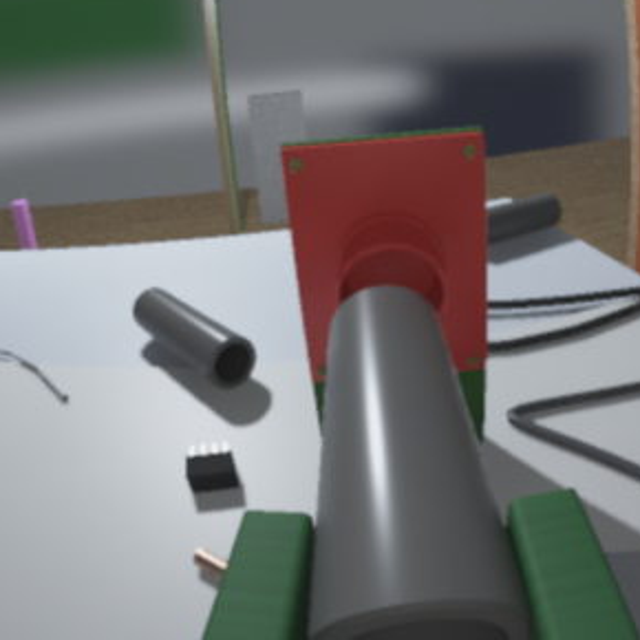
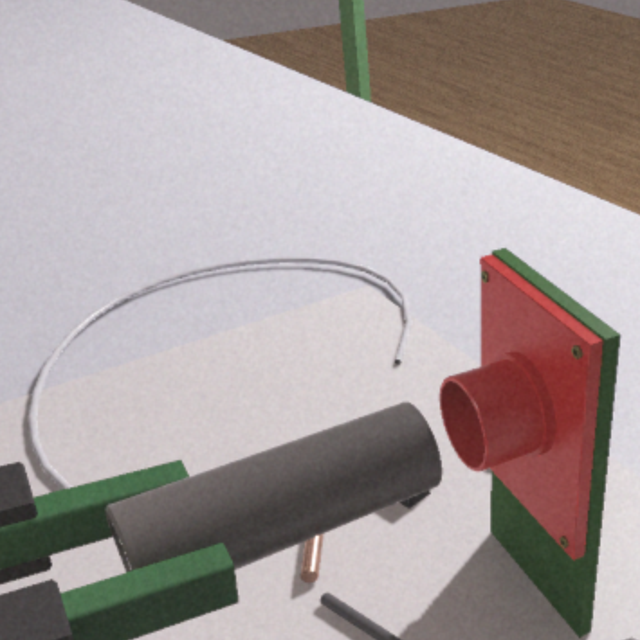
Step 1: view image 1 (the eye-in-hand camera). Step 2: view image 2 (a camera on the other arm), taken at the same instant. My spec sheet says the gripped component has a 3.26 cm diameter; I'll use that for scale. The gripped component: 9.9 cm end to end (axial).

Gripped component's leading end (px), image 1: (385, 334)
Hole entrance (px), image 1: (391, 296)
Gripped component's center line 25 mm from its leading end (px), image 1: (391, 383)
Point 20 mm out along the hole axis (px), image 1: (393, 327)
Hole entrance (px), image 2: (462, 424)
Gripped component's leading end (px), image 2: (418, 444)
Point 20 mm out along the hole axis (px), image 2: (411, 441)
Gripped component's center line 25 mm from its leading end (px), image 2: (354, 469)
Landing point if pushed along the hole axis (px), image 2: (458, 431)
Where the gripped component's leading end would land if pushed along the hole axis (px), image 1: (384, 309)

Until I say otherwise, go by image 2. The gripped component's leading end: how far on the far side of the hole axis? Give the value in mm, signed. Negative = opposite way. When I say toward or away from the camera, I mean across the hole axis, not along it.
4.9

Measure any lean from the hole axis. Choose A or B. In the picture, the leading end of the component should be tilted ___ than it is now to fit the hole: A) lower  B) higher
A

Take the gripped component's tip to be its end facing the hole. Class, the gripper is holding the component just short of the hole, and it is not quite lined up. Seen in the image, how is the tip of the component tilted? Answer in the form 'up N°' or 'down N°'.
up 2°

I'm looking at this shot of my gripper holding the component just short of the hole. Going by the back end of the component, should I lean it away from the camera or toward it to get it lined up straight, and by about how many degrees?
Away from the camera, 2°

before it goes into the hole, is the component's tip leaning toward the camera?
no
